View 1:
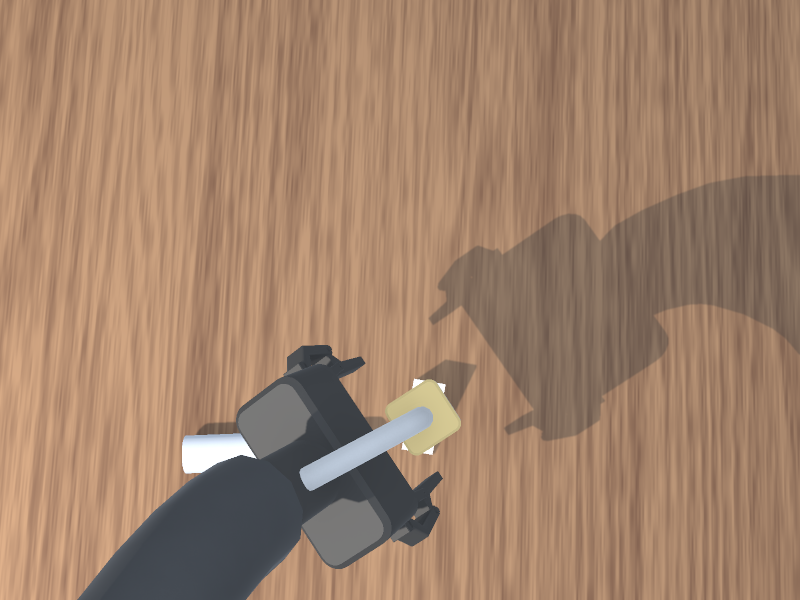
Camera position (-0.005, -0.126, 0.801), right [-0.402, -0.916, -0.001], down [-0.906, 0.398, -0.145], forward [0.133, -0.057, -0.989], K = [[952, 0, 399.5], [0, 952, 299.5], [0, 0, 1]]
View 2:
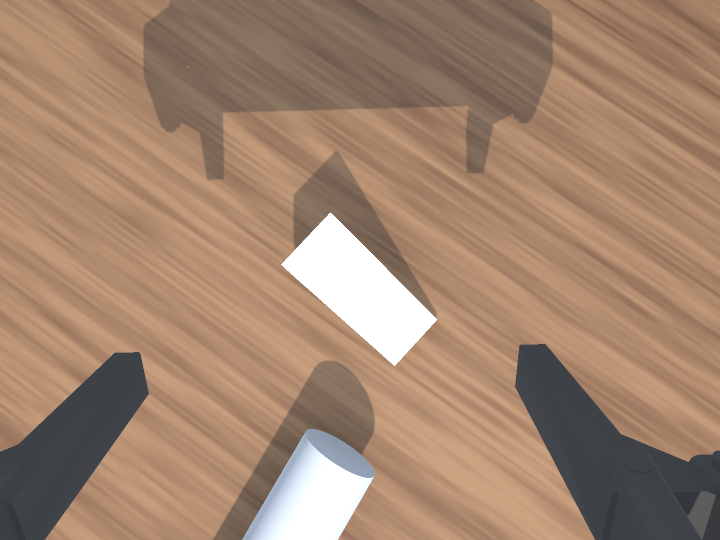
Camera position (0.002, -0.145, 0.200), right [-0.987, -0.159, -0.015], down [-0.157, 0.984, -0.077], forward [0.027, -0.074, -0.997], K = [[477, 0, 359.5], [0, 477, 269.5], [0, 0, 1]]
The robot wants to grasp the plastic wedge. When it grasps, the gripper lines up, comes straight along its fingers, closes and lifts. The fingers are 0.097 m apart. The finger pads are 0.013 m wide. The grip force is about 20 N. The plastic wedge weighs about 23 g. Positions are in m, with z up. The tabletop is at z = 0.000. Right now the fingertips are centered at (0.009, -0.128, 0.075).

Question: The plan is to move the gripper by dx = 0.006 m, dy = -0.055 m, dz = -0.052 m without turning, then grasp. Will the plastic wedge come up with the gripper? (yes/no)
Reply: no

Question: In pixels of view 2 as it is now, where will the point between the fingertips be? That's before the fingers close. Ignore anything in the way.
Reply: (349, 204)
